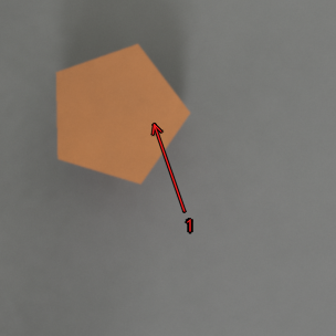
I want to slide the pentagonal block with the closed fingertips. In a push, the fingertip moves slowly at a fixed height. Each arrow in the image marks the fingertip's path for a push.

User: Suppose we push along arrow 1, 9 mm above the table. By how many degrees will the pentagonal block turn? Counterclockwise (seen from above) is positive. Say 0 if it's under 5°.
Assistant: 13

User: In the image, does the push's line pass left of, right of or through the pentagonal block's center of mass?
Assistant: Right of it

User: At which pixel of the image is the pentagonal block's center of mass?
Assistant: [117, 114]

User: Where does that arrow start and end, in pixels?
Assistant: From [184, 211] to [154, 124]
